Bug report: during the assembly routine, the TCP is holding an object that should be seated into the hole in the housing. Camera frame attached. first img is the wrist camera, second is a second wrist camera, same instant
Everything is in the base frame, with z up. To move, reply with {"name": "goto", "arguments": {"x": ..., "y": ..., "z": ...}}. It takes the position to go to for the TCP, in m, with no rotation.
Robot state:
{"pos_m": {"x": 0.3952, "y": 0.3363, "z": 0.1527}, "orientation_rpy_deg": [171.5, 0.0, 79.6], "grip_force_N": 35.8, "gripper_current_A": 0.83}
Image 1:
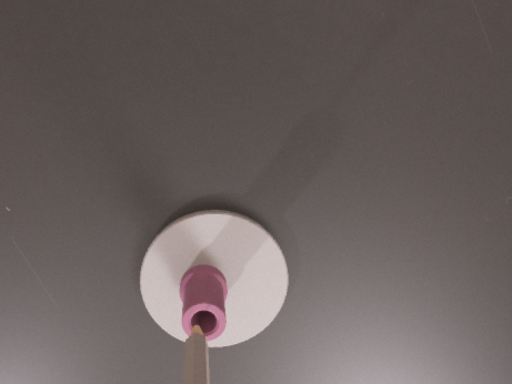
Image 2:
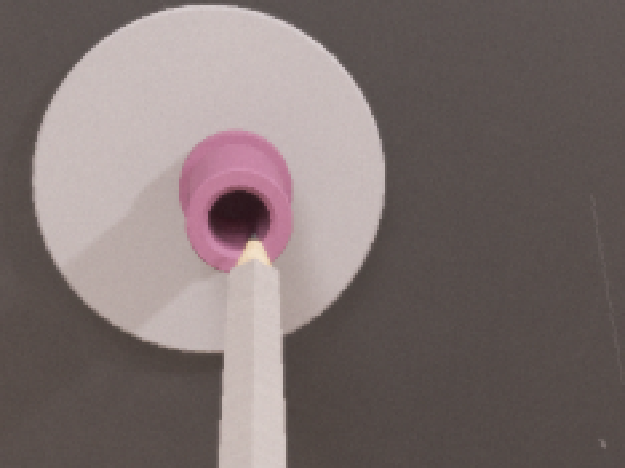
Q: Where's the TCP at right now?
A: {"x": 0.3952, "y": 0.3363, "z": 0.1527}
